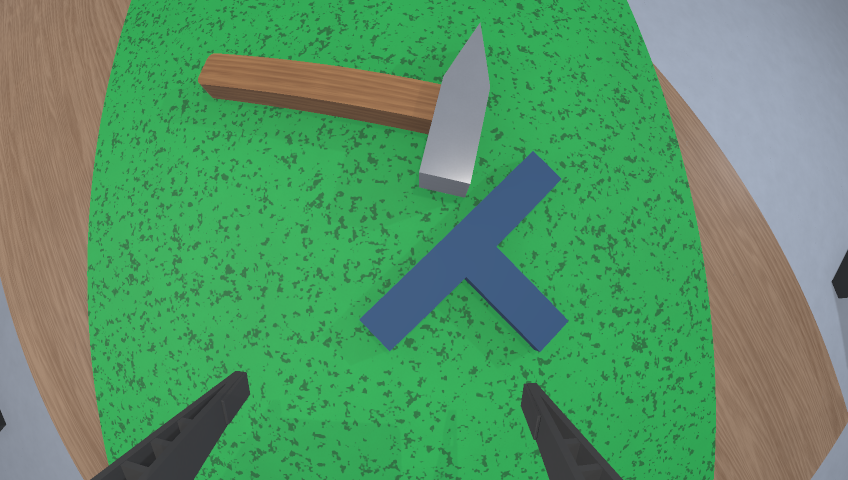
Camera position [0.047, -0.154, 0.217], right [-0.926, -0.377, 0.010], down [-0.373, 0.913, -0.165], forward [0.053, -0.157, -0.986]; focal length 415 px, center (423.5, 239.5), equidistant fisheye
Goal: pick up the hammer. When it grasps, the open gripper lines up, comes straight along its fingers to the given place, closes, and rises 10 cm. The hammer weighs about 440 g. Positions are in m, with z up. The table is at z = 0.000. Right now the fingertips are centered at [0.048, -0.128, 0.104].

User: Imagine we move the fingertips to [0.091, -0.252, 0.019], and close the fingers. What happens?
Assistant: A finger hits the hammer on the way in.
